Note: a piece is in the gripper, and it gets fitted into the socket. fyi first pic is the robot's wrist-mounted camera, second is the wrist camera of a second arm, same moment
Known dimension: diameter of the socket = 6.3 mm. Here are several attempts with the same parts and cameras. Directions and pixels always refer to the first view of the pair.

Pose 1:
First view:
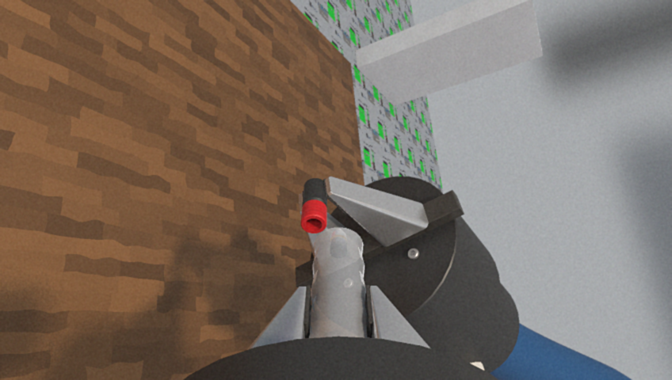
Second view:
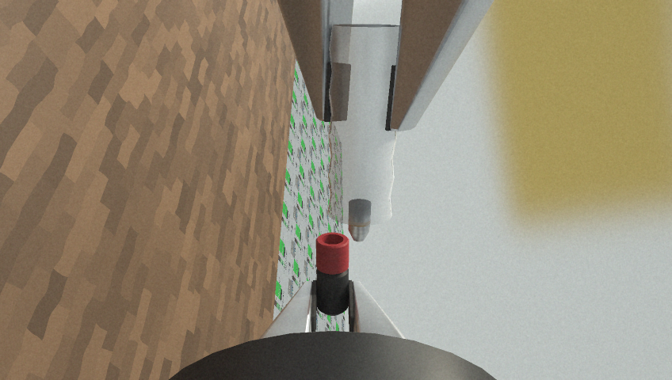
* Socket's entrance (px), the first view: (313, 224)

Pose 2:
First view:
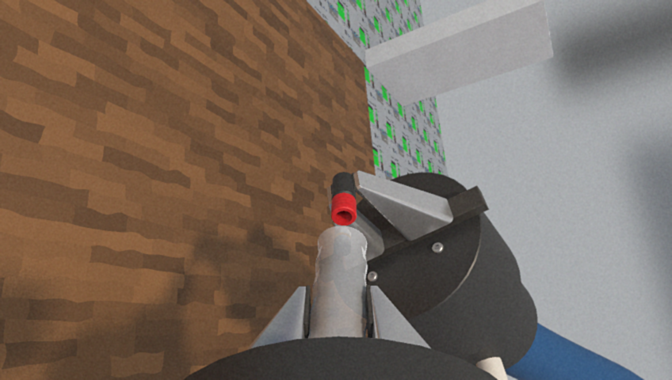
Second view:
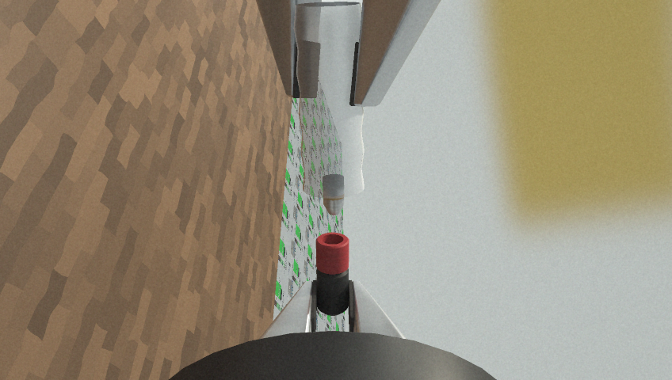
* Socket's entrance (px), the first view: (343, 217)

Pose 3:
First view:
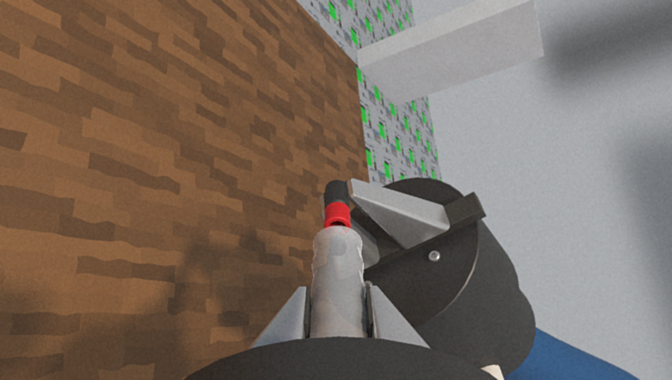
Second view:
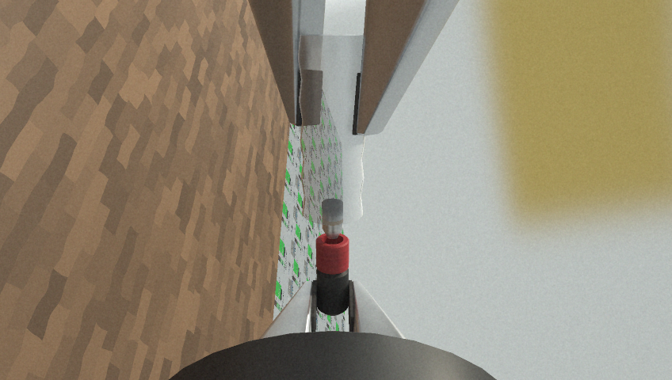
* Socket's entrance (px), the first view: (337, 227)

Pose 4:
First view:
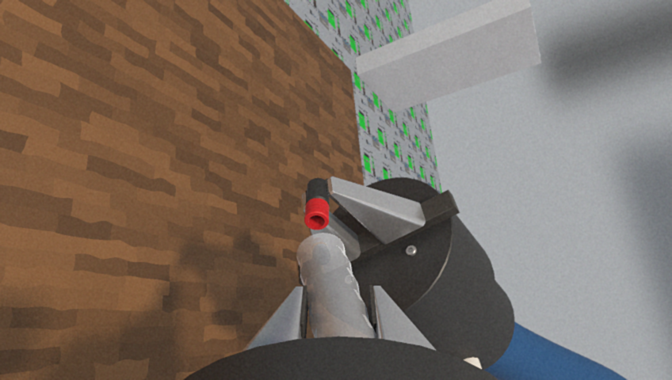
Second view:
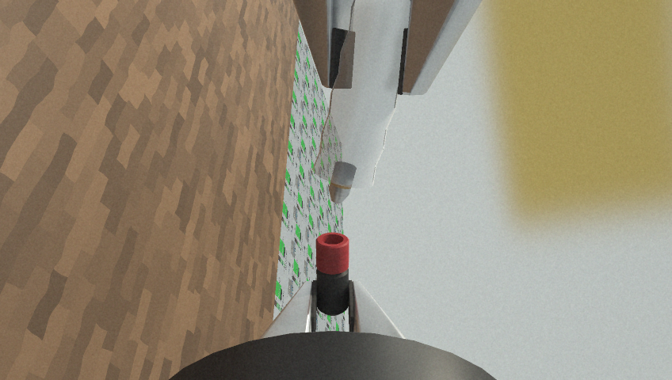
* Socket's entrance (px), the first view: (316, 221)
